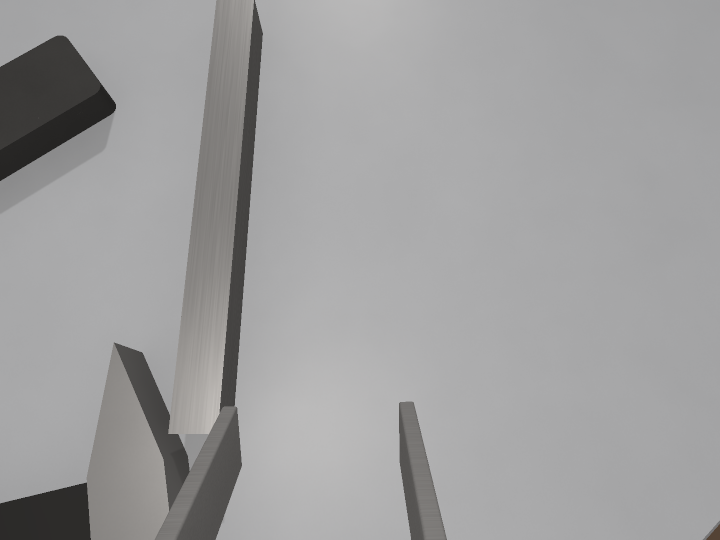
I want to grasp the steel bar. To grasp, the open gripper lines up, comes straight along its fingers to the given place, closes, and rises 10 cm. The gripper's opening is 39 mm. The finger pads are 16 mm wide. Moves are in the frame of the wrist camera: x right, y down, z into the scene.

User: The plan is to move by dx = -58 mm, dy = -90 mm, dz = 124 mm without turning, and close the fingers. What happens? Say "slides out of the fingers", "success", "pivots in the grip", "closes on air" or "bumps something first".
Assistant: success
